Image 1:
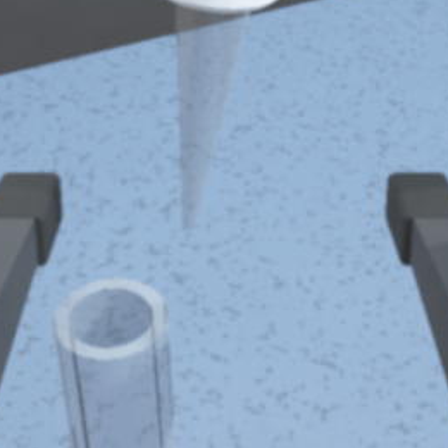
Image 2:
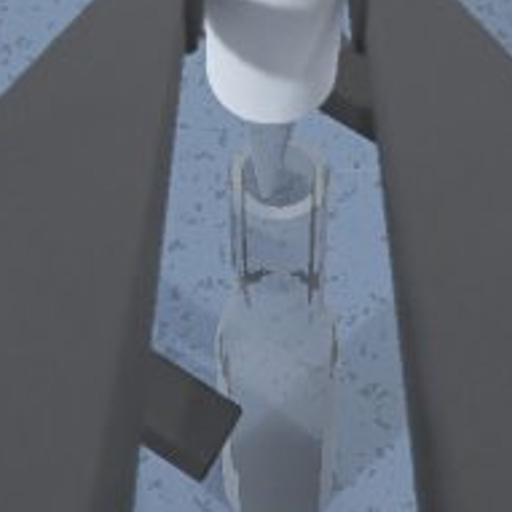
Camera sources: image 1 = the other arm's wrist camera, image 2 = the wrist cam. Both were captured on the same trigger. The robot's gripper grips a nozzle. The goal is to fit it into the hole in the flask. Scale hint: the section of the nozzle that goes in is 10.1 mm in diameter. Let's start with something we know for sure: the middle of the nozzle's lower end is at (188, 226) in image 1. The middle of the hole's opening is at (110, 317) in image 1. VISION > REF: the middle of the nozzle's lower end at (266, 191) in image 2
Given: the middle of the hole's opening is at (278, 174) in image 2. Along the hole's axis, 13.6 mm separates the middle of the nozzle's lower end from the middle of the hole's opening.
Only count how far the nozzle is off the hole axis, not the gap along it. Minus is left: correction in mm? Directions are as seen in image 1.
-12.4 mm
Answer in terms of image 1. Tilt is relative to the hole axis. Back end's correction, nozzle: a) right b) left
b
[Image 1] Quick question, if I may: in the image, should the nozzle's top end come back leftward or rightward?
It should come back 8° leftward.
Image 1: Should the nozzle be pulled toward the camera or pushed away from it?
pulled
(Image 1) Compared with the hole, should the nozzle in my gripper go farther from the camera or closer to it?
It should go closer to the camera.
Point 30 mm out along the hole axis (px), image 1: (92, 152)
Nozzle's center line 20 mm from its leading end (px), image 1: (202, 103)
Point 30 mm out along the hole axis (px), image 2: (279, 57)
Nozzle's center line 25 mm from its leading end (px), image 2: (269, 112)
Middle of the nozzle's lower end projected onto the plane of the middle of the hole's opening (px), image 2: (266, 241)
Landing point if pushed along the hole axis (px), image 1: (191, 295)
